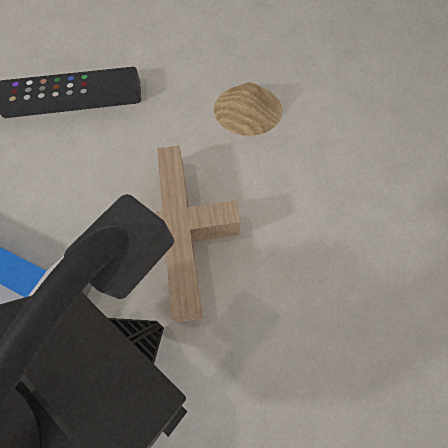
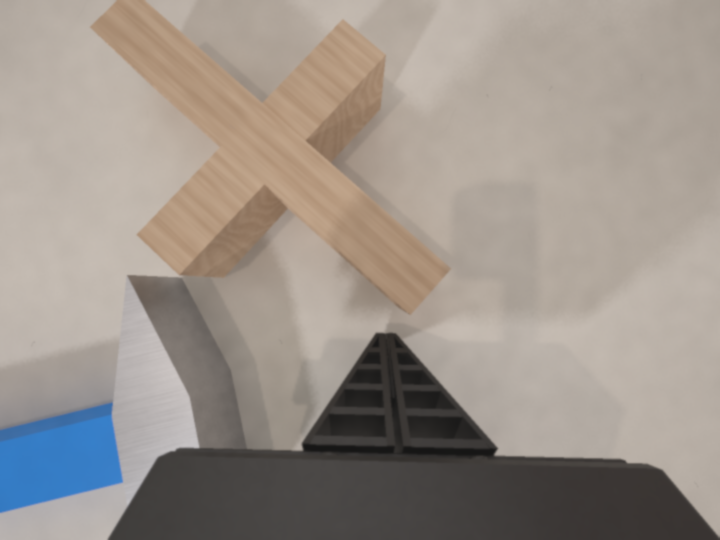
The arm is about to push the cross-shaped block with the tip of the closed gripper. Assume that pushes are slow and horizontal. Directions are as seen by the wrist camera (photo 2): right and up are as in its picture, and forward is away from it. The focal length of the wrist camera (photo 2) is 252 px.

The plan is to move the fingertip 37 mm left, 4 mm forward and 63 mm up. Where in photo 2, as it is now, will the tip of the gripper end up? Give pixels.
[302, 201]

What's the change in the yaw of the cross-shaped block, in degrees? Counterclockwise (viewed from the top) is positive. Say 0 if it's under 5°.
10
